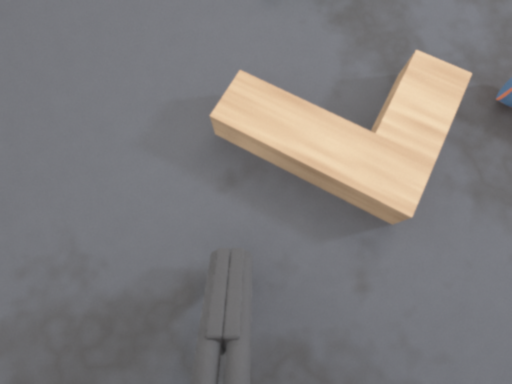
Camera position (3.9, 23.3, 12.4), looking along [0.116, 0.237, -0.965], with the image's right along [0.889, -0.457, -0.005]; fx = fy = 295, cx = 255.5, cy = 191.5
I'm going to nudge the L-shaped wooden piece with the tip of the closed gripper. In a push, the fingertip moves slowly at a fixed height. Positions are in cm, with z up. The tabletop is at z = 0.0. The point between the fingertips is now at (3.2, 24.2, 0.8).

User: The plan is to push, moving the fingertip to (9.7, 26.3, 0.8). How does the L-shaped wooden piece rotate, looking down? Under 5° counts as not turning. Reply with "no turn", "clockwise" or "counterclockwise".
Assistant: no turn
